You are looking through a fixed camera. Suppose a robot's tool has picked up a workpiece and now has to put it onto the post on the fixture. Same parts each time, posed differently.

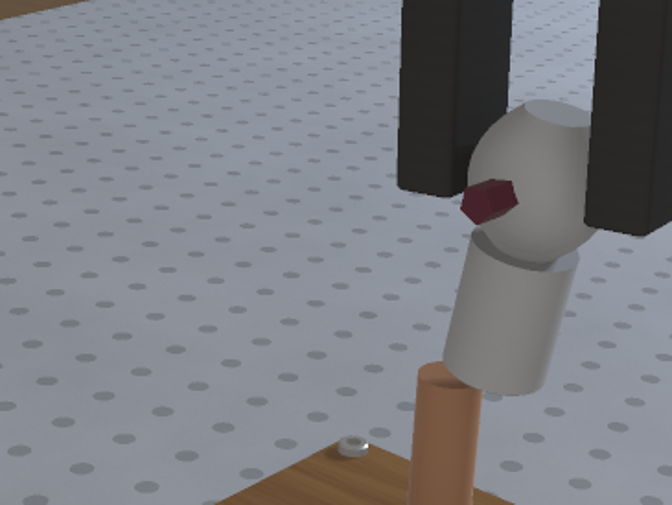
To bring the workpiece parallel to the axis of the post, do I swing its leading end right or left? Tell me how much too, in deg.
right, 8°
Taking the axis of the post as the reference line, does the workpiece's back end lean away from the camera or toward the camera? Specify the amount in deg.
toward, 5°
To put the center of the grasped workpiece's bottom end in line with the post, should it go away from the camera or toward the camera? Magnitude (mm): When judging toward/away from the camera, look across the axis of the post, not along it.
away, 3.7 mm
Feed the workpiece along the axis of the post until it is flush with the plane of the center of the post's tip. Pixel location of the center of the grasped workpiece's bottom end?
(492, 387)

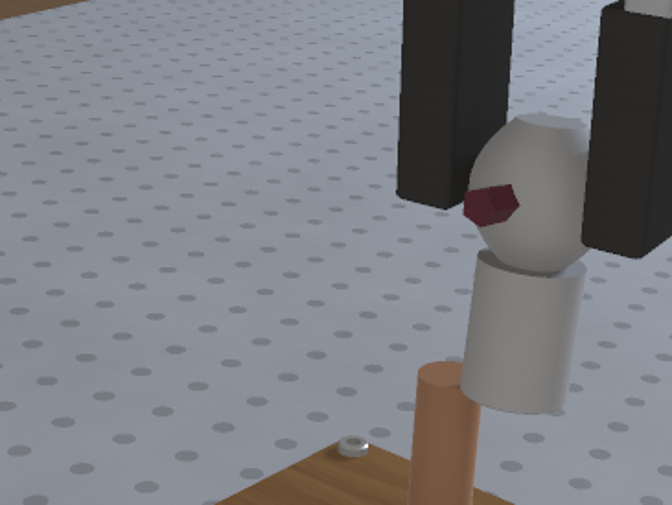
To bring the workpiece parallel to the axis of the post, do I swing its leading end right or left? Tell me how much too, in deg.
right, 2°
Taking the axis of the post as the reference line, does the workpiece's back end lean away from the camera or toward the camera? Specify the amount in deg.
away, 4°
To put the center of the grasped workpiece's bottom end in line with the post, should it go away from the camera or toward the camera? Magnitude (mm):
away, 7.2 mm
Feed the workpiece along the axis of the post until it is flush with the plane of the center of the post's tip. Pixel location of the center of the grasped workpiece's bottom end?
(512, 398)
